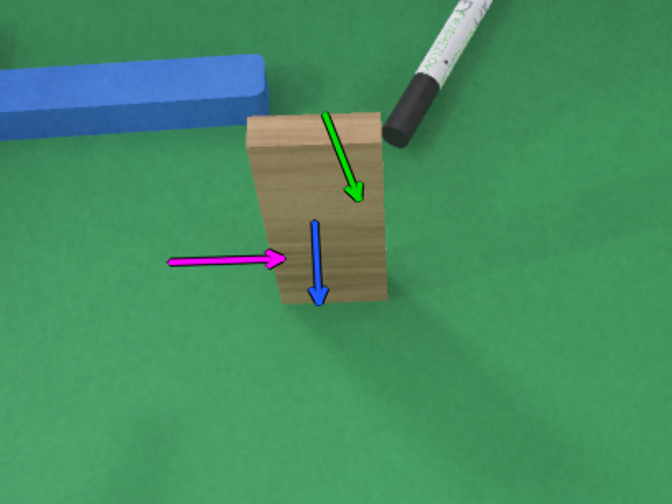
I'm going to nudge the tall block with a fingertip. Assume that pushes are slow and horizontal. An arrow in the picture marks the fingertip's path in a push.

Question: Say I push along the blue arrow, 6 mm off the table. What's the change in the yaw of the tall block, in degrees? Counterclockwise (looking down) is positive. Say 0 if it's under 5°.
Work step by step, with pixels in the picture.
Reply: The push goes from (314, 222) to (318, 302).
In the picture, it goes mostly down.
The center of mass is at (325, 219). Projected to the push's height, it's at (334, 283).
The push's line passes left of the center of mass.
Pushing down, left of the center of mass, turns it counterclockwise.
Answer: 56
